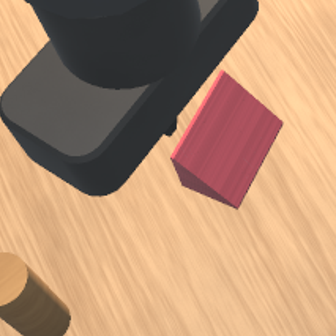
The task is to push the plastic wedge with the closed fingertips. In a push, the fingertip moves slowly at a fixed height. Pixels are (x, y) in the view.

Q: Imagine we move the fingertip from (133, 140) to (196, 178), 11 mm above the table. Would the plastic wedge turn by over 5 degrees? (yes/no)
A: yes
